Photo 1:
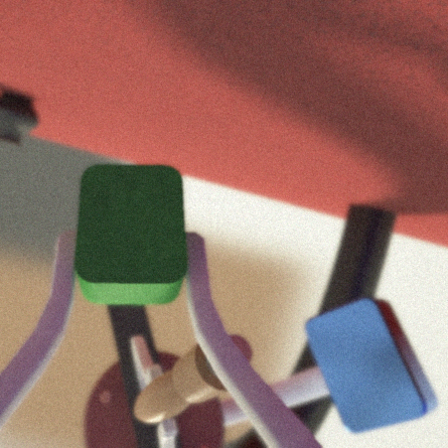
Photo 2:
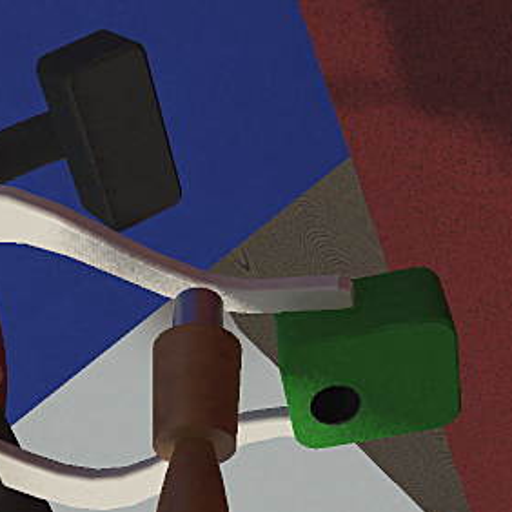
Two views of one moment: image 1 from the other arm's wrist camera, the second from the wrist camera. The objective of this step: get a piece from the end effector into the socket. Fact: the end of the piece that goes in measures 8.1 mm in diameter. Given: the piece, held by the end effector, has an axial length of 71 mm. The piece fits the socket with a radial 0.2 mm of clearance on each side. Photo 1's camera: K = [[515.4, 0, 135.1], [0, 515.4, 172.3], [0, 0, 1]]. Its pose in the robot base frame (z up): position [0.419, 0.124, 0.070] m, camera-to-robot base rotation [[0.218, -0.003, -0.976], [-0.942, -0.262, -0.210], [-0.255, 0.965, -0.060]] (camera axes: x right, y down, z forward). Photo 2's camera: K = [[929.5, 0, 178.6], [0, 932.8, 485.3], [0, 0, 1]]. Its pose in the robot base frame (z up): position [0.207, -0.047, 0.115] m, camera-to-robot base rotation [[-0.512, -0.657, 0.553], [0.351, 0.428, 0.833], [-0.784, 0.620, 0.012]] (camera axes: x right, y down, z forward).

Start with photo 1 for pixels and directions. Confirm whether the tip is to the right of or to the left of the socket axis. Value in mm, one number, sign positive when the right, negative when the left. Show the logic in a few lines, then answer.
Tip at [237, 350], socket at [122, 271]
Gap along the axis ≈ 1.3 mm
Pushed straight in, it lands at [238, 349]
Its miss has a component of 133.8 px to the right
Scale that way ≈ 4.22 px/mm
Offset = 133.8 / 4.22 = 31.7 mm
Answer: 31.7
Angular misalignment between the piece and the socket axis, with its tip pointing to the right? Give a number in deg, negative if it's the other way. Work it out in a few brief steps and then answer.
Tip at [237, 350]
50 mm back along its center line: [163, 397]
If it were straight, that would be at [208, 383]
The difference has a component of 40.6 px to the left
At about 3.27 px/mm, that's 40.6 / 3.27 = 12.4 mm
Its rear end leans asin(12.4 / 50) = 14° that way, so its tip points to the right
Answer: 14
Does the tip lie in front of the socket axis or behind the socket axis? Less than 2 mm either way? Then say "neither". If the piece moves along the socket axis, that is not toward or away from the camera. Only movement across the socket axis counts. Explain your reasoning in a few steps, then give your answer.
Photo 1: tip at [237, 350], socket at [122, 271]
Photo 2: tip at [198, 302], socket at [335, 405]
Let g be the gap along the axis, d the offset away from photo 1's camera, and s the offset to the right in photo 1
s ≈ 31.7 mm
In photo 1 it looks 19.1 mm out along the axis: 0.33 g - 0.88 d + 0.34 s = 19.1
In photo 2 it looks -19.8 mm out along the axis: 0.64 g - 0.25 d - 0.72 s = -19.8
Solving: g = 1.2 mm, d = -9.0 mm
Answer: in front
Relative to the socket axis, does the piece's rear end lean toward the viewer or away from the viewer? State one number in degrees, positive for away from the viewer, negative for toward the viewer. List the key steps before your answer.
Tip at [237, 350]
50 mm back along its center line: [163, 397]
If it were straight, that would be at [208, 383]
The difference has a component of 30.0 px toward the viewer
At about 3.37 px/mm, that's 30.0 / 3.37 = 8.9 mm
Its rear end leans asin(8.9 / 50) = 10° that way, so its tip points away from the viewer
Answer: -10
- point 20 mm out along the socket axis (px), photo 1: [123, 295]
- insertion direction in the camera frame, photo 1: [0.01, -0.51, -0.86]
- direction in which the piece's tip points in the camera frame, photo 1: [0.30, -0.56, -0.77]
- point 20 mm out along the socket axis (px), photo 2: [348, 484]
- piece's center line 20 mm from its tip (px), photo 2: [195, 408]
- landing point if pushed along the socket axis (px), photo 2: [198, 298]
